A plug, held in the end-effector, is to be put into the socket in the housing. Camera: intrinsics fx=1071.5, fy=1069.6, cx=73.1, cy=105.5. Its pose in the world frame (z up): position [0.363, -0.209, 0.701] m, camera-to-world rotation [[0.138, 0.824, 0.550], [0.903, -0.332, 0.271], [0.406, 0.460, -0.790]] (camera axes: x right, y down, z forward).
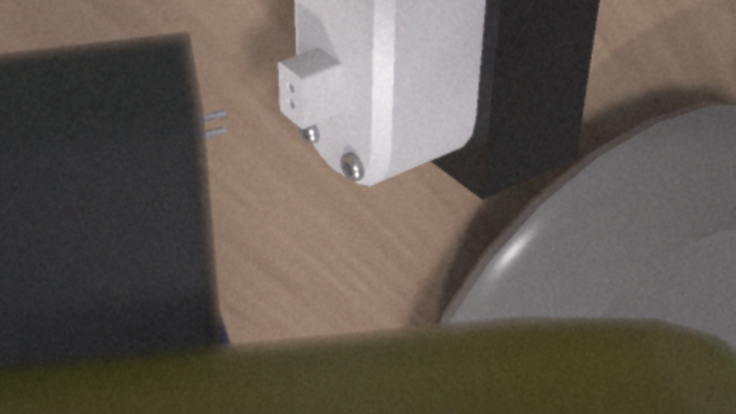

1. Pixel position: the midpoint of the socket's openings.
[290, 95]
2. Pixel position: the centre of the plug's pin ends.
[224, 121]
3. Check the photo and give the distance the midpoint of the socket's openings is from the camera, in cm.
14.3 cm
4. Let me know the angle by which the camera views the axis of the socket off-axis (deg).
63°
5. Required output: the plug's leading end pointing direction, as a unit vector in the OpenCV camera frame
[0.96, -0.22, 0.15]
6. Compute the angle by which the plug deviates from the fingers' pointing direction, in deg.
76°
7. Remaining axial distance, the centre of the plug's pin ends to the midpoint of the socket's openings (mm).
11 mm
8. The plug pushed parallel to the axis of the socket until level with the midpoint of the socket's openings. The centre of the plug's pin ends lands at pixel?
[297, 93]
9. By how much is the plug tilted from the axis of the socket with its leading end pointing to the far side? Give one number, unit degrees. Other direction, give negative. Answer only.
-6
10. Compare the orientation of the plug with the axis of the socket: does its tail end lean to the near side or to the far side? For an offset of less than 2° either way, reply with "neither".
far side
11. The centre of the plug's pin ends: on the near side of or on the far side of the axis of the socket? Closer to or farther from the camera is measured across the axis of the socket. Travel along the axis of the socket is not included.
near side
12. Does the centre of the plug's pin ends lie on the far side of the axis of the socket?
no
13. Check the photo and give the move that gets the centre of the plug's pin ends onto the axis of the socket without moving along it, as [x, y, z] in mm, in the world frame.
[1.3, 0.0, -1.6]
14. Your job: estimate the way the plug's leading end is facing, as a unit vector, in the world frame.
[0.04, 0.98, 0.17]
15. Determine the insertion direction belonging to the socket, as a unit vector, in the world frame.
[0.00, 1.00, 0.00]
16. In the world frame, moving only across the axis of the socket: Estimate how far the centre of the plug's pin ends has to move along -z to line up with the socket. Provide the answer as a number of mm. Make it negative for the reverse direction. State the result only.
+2
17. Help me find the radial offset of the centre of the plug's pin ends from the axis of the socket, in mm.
2 mm
